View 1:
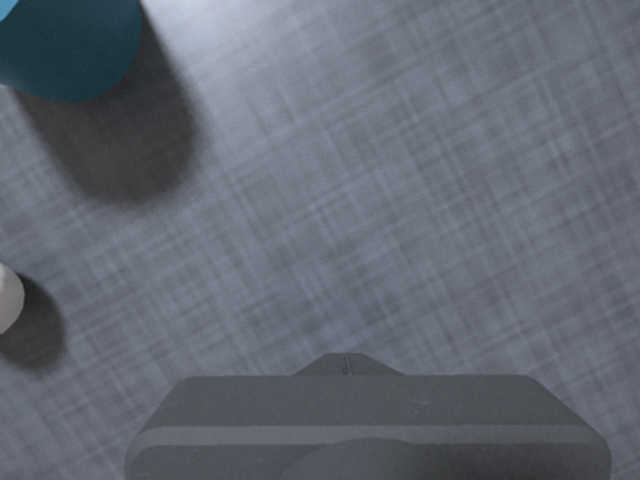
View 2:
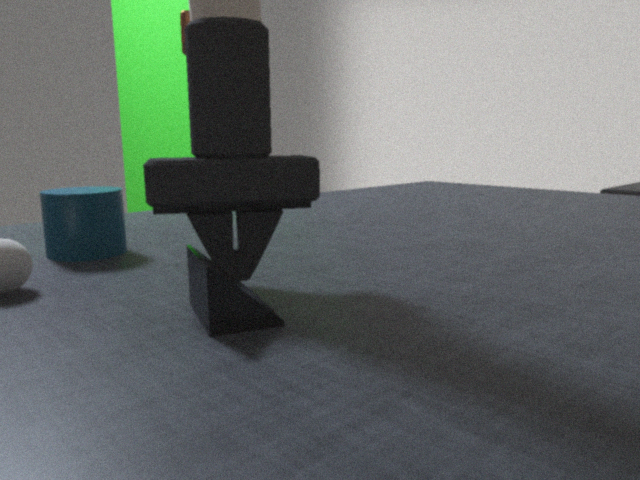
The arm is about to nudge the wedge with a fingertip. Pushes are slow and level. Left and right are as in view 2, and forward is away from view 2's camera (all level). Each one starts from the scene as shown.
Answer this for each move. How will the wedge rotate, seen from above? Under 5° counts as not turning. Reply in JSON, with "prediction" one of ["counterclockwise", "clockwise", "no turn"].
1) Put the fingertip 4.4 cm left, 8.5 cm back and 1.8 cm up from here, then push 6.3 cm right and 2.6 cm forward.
{"prediction": "counterclockwise"}
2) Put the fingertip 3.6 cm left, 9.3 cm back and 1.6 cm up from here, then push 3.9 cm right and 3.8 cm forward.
{"prediction": "counterclockwise"}
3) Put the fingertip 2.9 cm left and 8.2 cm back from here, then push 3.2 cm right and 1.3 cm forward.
{"prediction": "counterclockwise"}
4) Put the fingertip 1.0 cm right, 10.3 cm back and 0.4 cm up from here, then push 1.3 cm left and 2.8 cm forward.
{"prediction": "clockwise"}
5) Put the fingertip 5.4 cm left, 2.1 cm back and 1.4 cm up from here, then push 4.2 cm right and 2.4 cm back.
{"prediction": "clockwise"}
